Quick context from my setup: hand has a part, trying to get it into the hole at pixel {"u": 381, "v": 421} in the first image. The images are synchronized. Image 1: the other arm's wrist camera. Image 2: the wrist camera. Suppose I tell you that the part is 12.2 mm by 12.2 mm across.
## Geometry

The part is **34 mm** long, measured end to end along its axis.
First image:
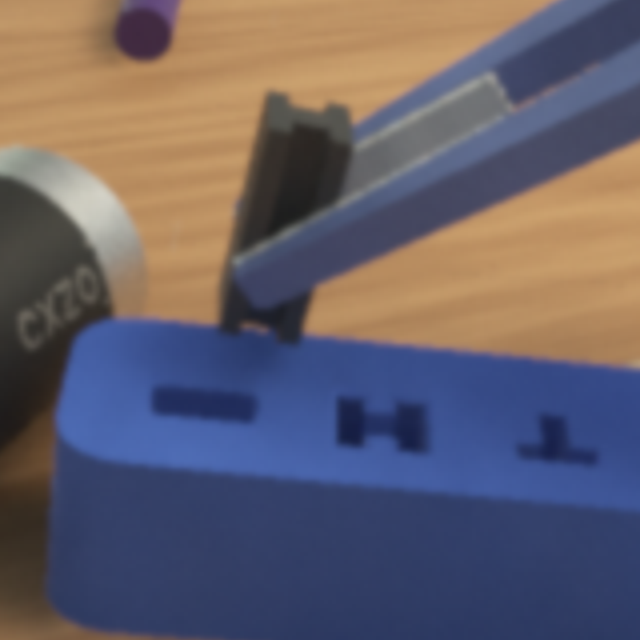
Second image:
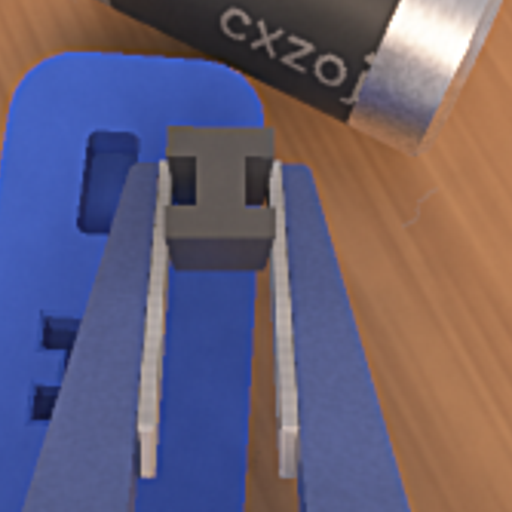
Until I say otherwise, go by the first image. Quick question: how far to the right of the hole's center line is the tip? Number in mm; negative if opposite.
-19.9

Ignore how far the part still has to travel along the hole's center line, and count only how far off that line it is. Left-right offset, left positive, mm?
19.9 mm

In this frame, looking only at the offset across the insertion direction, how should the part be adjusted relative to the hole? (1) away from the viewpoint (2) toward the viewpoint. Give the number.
2

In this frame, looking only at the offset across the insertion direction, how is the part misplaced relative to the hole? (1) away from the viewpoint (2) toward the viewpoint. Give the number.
1

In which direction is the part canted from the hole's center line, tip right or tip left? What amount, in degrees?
6.8° left

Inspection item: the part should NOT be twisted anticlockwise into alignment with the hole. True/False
True

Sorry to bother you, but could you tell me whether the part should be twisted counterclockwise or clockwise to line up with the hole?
Clockwise
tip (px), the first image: (257, 317)
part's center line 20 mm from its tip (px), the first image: (287, 201)
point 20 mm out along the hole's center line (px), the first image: (400, 301)
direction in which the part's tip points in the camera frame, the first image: [-0.26, 0.85, 0.47]
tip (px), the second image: (219, 225)
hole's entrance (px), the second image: (86, 369)
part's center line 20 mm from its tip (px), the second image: (220, 201)
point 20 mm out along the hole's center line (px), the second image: (75, 342)
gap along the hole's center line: 5.4 mm
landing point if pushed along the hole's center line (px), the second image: (218, 235)
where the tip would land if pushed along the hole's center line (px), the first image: (254, 348)

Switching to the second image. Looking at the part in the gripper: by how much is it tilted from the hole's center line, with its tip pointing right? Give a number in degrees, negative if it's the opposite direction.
1.6

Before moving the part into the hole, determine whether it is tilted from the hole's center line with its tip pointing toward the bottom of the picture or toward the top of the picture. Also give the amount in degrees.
6.7° up

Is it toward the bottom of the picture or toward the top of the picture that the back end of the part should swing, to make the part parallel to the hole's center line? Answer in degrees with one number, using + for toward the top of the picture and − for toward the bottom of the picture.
6.7
